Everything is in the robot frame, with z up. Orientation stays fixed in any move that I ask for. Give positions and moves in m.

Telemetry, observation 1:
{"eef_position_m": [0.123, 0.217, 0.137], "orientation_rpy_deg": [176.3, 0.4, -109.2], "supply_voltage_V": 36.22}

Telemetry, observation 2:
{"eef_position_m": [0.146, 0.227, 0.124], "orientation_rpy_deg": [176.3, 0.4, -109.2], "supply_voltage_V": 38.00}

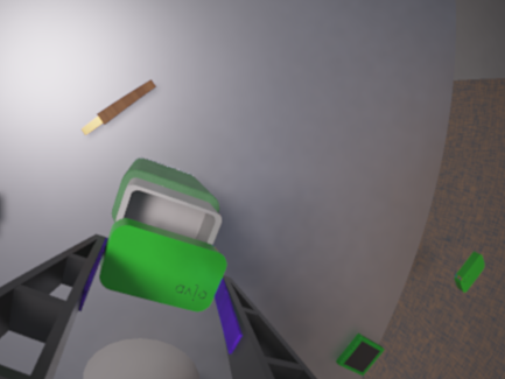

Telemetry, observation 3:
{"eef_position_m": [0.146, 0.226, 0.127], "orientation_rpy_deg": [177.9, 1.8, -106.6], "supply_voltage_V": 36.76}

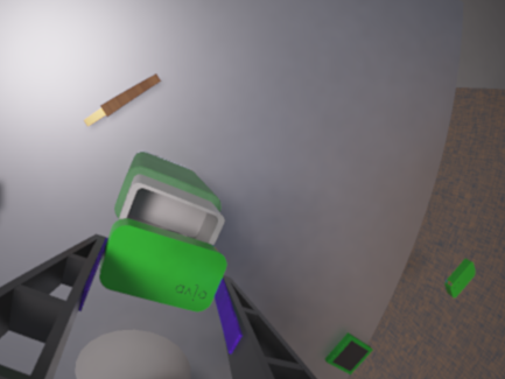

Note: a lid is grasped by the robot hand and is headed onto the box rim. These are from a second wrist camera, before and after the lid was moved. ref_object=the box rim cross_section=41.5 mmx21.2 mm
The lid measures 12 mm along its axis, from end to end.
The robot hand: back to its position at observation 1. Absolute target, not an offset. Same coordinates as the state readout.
[0.123, 0.217, 0.137]
